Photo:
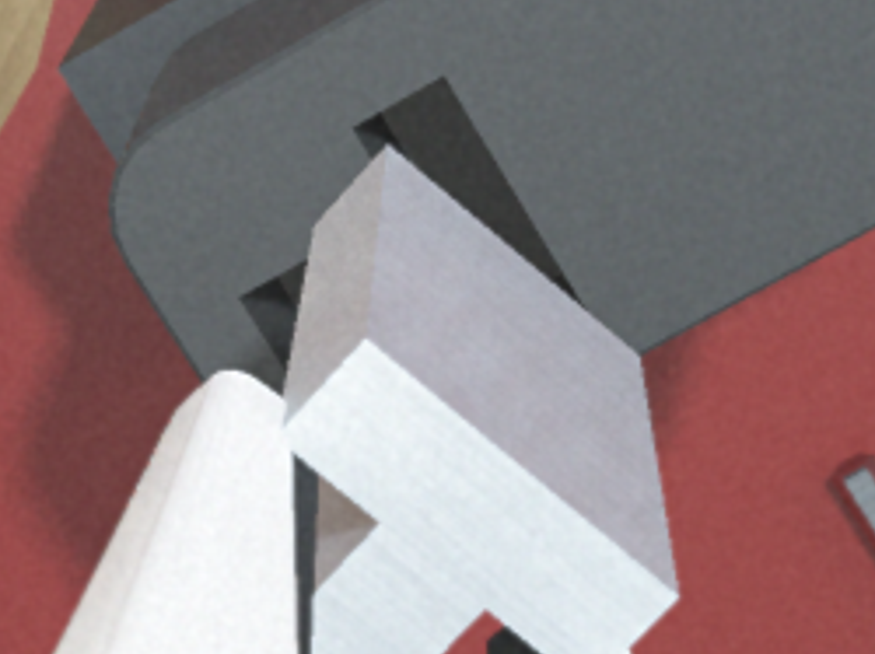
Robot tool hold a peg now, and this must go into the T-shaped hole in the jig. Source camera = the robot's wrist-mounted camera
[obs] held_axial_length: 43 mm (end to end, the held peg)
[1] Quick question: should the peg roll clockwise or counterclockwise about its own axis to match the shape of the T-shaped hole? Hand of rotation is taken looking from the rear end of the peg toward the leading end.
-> Clockwise

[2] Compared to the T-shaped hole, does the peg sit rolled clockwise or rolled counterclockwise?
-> Counterclockwise

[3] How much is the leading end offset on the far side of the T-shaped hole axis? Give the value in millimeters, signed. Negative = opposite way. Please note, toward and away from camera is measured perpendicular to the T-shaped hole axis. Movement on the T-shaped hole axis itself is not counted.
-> -4.4

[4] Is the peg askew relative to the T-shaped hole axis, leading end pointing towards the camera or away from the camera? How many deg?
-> 0.0°

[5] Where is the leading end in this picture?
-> (404, 370)

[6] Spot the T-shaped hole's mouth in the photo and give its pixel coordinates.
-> (391, 271)

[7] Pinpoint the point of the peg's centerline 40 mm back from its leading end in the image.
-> (389, 592)

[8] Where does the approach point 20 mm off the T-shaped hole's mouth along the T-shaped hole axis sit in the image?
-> (384, 347)

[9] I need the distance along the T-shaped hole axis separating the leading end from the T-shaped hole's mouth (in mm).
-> 37.5 mm

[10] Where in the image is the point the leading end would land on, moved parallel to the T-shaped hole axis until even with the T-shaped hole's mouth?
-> (414, 223)

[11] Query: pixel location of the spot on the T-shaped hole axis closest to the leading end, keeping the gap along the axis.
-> (377, 424)
